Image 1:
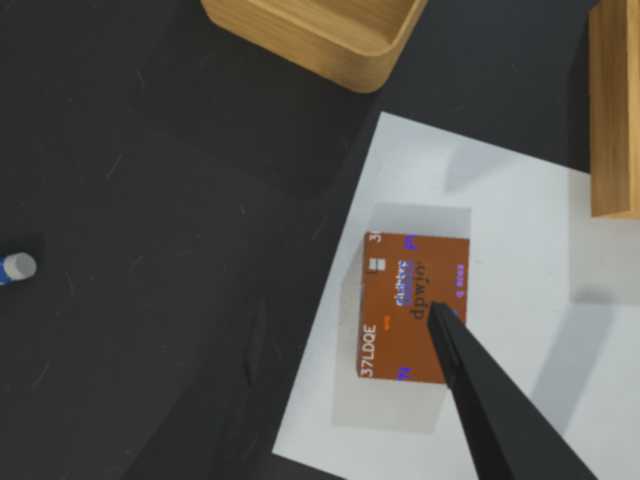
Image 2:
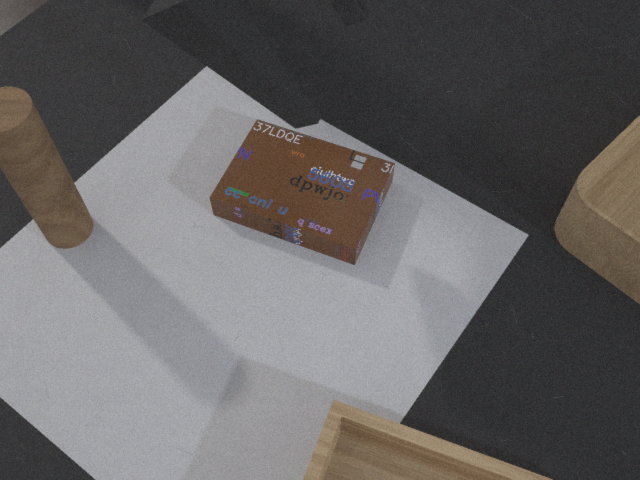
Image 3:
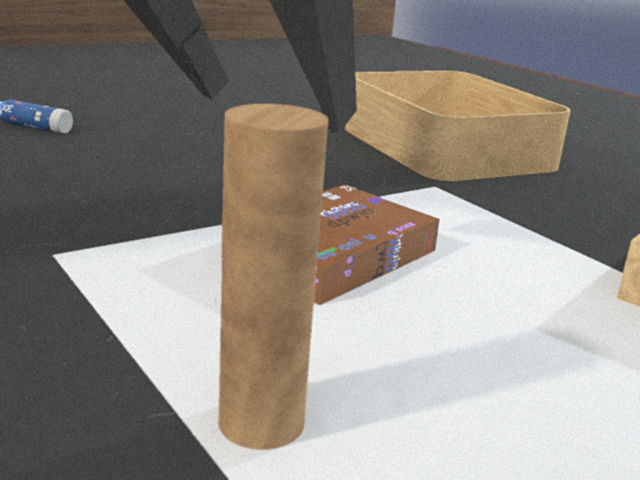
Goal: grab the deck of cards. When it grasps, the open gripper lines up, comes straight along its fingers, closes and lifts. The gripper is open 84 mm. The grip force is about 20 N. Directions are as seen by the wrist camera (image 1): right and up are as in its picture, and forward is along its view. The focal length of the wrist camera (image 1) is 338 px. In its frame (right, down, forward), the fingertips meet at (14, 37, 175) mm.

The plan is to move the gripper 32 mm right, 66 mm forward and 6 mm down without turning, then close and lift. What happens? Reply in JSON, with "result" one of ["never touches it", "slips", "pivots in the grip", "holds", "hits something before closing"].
{"result": "hits something before closing"}

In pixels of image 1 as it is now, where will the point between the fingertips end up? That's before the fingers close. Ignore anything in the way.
(384, 300)

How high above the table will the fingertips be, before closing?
4 mm
